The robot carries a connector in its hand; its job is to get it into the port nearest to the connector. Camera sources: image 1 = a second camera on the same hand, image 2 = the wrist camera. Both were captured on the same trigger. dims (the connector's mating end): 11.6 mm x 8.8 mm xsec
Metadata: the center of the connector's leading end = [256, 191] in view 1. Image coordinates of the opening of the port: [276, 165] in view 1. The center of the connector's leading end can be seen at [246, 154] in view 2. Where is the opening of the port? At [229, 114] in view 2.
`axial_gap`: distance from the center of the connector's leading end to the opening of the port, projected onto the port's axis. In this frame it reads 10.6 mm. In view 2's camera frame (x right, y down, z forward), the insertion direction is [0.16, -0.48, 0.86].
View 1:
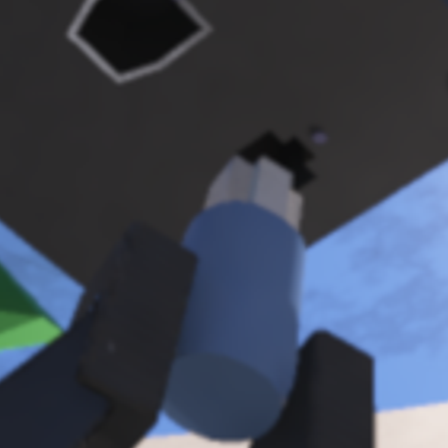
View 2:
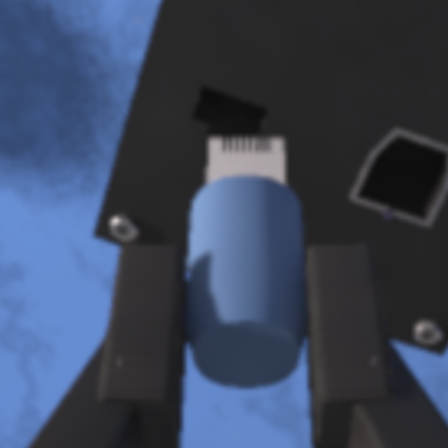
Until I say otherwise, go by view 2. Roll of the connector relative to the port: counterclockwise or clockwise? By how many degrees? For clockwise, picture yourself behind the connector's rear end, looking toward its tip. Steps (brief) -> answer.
Across its tip, its midline runs from [210, 154] to [282, 154]
Matched to the port, that would run from [211, 145] to [280, 162]
So it's rolled about 17° counterclockwise
Final answer: counterclockwise, 17 degrees
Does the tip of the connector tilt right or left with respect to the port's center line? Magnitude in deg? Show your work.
Tip at [246, 154]
30 mm back along its center line: [246, 280]
If it were straight, that would be at [210, 270]
The difference has a component of 37.1 px right
At about 7.3 px/mm, that's 37.1 / 7.3 = 5.1 mm
Its rear end leans asin(5.1 / 30) = 10° that way, so its tip points left
Final answer: left, 10 degrees
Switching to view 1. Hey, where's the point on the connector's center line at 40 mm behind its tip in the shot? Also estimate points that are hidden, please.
[222, 373]
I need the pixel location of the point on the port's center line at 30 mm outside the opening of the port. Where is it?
[283, 301]
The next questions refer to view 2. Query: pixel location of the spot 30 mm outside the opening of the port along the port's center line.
[193, 216]
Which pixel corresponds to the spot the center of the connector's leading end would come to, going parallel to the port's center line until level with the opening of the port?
[256, 121]
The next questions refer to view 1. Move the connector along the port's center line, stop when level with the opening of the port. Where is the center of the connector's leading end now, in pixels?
[255, 148]
